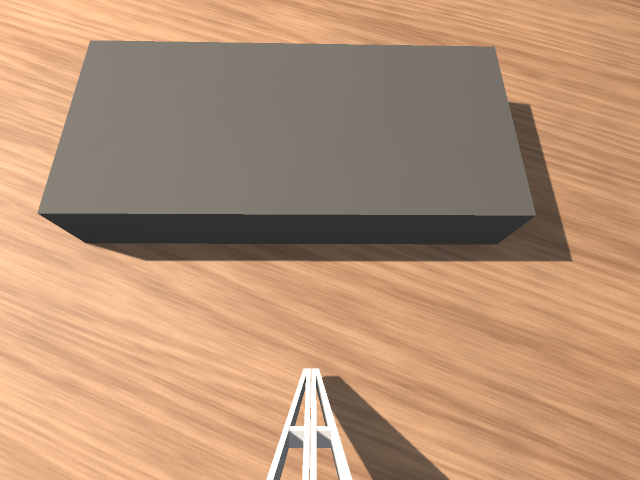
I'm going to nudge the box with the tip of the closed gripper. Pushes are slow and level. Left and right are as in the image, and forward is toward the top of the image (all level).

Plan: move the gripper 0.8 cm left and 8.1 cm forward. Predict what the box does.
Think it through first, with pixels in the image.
The push goes from [311, 374] to [294, 180].
In the image, it goes mostly up.
The center of mass is at [294, 142]. Projected to the push's height, it's at [295, 154].
The push's line passes through the center of mass.
Pushing up, through the center of mass, slides it with almost no turn.
Answer: It slides along with almost no turn.

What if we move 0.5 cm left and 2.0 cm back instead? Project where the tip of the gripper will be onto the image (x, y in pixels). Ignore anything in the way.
[296, 436]
